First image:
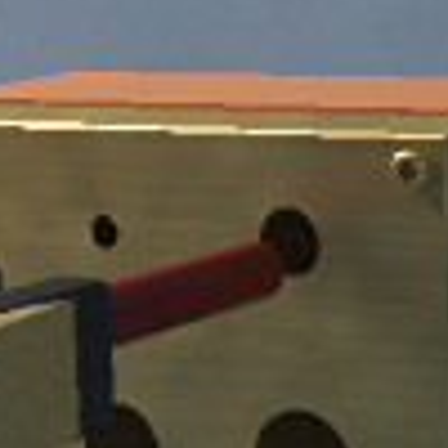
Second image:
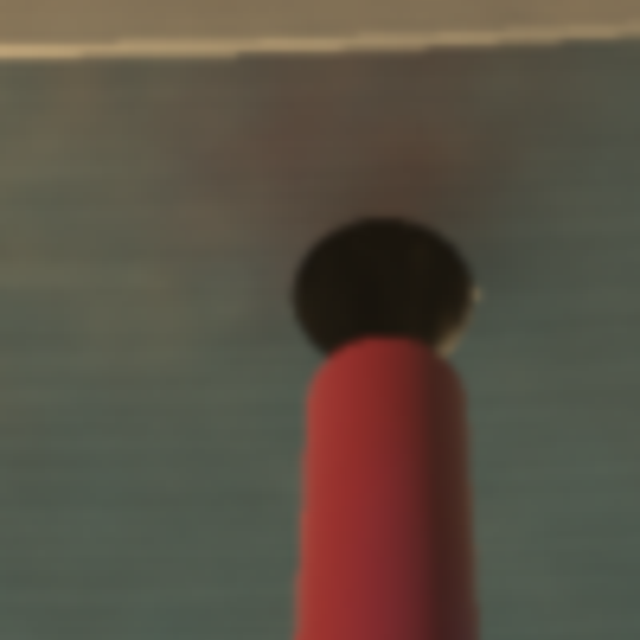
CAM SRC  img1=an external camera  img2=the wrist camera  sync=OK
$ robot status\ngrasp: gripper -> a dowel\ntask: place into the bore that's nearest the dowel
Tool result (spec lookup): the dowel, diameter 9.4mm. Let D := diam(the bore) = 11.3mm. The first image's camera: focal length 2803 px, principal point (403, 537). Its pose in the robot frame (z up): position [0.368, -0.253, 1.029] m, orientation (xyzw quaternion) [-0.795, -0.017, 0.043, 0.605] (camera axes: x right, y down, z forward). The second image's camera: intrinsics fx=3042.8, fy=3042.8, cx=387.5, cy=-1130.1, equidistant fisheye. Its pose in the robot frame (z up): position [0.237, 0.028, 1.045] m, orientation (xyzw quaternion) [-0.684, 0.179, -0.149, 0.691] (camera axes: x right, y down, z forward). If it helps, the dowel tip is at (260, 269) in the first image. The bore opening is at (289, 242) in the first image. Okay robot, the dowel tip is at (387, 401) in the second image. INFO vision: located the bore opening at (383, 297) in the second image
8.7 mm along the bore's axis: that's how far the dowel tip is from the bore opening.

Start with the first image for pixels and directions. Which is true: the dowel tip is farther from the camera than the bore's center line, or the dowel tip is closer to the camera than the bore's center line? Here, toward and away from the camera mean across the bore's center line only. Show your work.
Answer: The first image: tip at (260, 269), bore at (289, 242)
The second image: tip at (387, 401), bore at (383, 297)
Let g be the gap along the axis, d the offset away from the first image's camera, and s the offset downward in the first image
s ≈ 2.7 mm
In the first image it looks 5.5 mm out along the axis: 0.58 g + 0.82 d = 5.5
In the second image it looks 0.3 mm across the axis (right is positive): -0.94 d + 0.33 s = 0.3
Solving: g = 8.6 mm, d = 0.6 mm
Answer: farther

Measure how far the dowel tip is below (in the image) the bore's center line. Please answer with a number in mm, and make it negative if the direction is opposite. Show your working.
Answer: Tip at (260, 269), bore at (289, 242)
Gap along the axis ≈ 8.7 mm
Pushed straight in, it lands at (291, 260)
Its miss has a component of 17.4 px down in the image
Scale that way ≈ 6.35 px/mm
Offset = 17.4 / 6.35 = 2.7 mm
Answer: 2.7
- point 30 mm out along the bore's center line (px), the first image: (178, 275)
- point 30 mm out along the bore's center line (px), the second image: (382, 543)
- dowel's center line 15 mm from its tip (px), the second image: (387, 527)
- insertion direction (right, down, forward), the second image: [0.00, 0.00, 1.00]
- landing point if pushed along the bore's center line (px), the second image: (387, 336)

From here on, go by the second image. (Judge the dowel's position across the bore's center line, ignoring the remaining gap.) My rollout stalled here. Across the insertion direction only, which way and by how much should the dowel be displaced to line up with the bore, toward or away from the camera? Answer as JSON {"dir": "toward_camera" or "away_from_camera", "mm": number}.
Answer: {"dir": "toward_camera", "mm": 2.8}

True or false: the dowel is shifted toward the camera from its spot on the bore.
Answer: False
